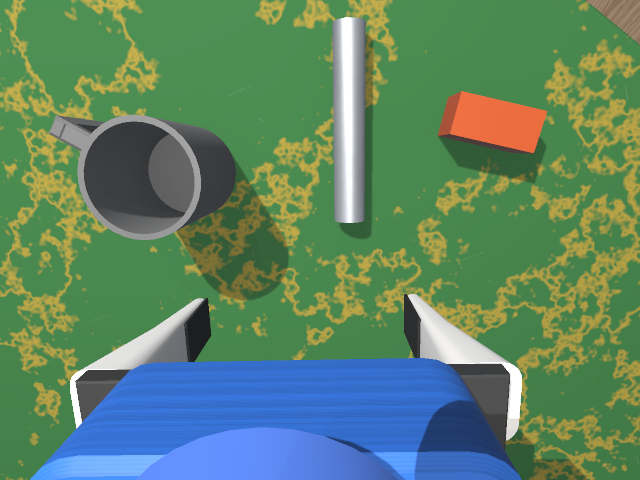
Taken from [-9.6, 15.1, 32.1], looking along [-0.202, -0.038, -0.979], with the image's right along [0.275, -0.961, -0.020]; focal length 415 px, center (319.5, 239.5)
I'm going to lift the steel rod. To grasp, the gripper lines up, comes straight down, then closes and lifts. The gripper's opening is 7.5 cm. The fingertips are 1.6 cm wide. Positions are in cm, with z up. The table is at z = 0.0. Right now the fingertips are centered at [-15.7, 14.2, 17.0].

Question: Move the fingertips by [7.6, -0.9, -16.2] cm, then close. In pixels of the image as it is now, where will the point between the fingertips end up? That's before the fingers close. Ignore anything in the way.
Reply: [357, 139]

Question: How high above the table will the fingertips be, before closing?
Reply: 0.8 cm

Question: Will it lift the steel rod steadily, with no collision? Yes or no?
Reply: Yes

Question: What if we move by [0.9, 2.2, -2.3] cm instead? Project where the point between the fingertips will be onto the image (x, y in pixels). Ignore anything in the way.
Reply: [265, 263]

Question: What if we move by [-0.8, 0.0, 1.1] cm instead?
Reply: [298, 347]

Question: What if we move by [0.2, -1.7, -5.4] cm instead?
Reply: [345, 279]

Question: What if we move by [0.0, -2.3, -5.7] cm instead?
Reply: [354, 285]
